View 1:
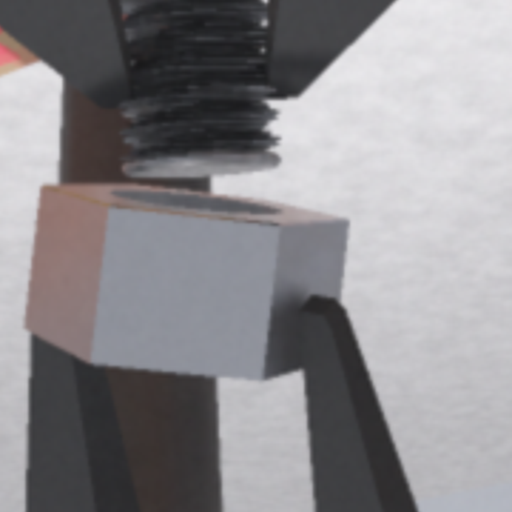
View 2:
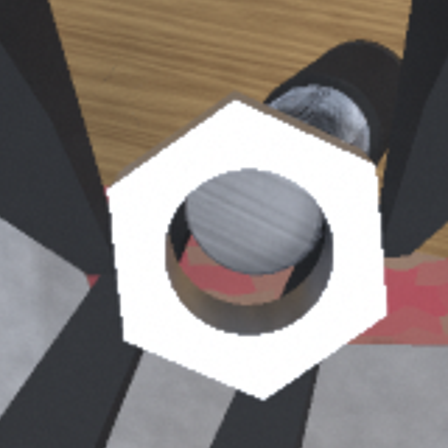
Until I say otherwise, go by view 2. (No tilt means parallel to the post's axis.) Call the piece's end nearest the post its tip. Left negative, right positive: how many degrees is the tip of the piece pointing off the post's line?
-12°
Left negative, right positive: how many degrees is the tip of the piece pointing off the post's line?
-12°
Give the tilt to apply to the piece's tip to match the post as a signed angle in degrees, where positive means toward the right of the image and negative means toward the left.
+12°
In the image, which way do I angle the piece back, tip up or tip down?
Tip up
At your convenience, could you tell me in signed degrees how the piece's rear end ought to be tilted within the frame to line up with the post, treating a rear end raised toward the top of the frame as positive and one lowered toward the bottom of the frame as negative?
-3°
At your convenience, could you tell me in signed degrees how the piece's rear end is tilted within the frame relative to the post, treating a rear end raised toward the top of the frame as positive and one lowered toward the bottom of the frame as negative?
+3°
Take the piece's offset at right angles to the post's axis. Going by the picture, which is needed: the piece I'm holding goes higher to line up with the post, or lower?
higher
